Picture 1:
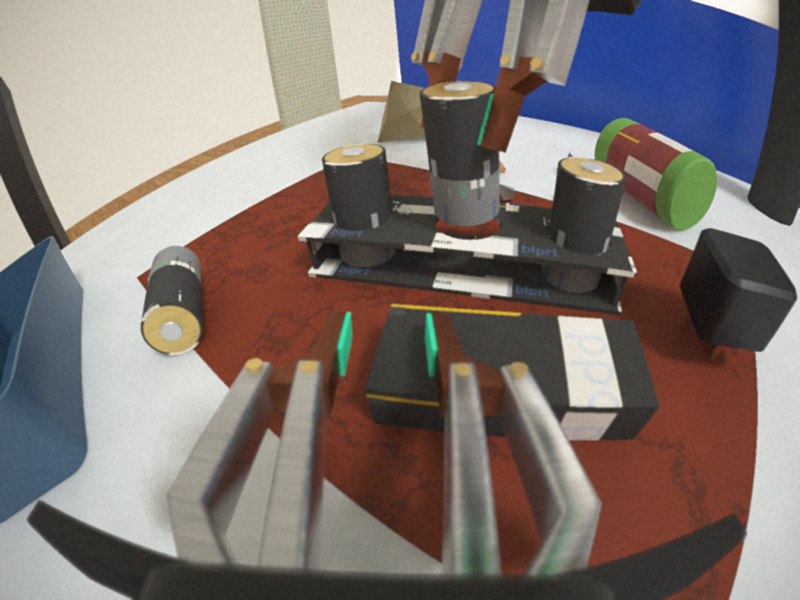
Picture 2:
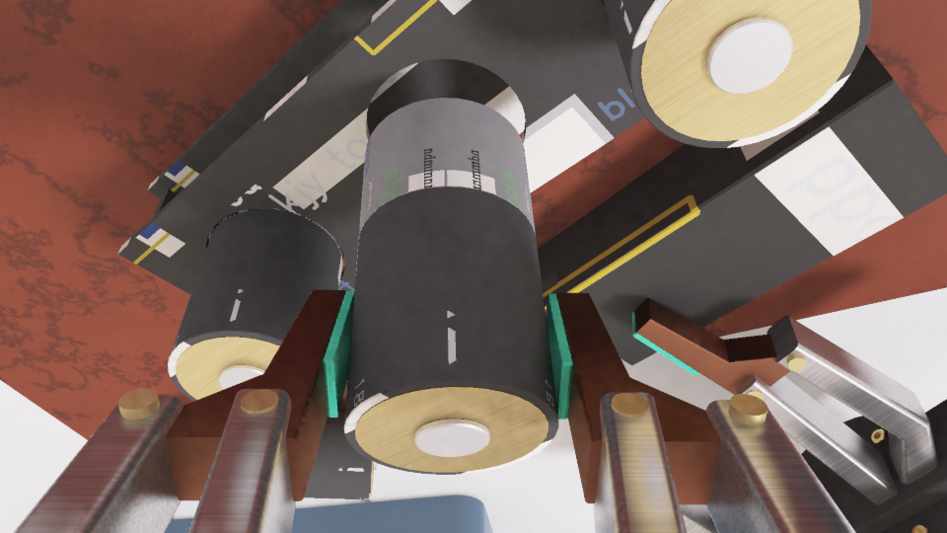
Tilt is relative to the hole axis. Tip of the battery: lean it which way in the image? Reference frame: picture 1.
Left
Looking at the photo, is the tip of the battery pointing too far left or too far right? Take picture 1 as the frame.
It's pointing too far right.
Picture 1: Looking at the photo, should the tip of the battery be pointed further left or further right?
It should be pointed further left.
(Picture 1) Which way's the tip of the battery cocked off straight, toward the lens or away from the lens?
Away
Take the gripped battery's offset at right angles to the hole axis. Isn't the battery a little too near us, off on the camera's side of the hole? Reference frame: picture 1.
Yes
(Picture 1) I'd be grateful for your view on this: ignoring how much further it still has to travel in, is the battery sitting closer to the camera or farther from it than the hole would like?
closer
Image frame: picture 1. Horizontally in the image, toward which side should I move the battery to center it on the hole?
The right.
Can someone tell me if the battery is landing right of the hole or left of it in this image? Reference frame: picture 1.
It's landing left of it.
